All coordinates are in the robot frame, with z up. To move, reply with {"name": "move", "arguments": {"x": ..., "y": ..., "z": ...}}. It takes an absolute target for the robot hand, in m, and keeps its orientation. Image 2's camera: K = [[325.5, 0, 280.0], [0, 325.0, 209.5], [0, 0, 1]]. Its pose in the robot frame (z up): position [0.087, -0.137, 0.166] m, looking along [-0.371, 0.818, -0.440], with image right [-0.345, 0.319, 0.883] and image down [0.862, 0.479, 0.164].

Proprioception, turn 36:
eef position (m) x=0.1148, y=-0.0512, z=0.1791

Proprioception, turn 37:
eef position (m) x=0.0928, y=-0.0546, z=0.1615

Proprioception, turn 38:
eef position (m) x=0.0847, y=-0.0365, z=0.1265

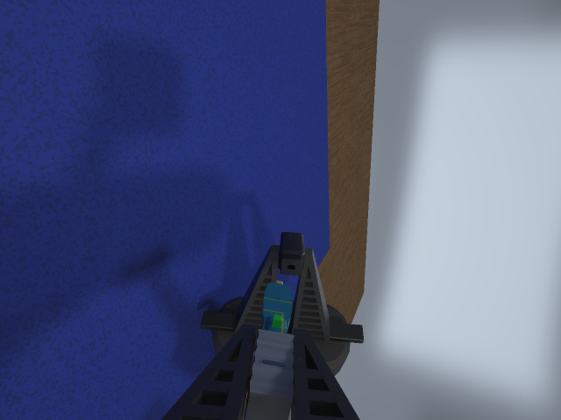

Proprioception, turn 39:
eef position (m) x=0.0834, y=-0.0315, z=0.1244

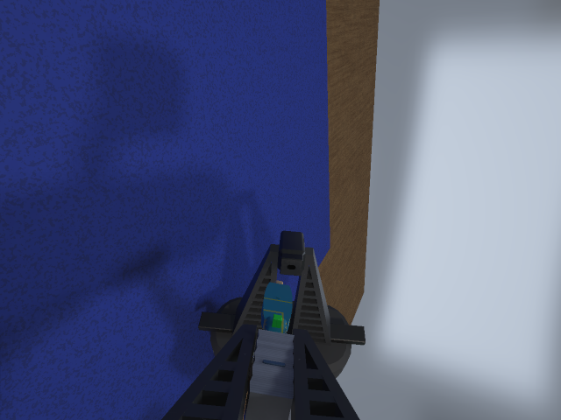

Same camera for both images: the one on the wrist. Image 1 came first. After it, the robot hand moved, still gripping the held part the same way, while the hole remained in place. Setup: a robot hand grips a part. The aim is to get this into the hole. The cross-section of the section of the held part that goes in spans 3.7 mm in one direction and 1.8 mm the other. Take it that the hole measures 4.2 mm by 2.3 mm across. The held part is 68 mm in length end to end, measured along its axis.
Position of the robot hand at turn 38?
x=0.0847, y=-0.0365, z=0.1265

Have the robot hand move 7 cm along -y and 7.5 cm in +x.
{"name": "move", "arguments": {"x": 0.1584, "y": -0.1015, "z": 0.1244}}
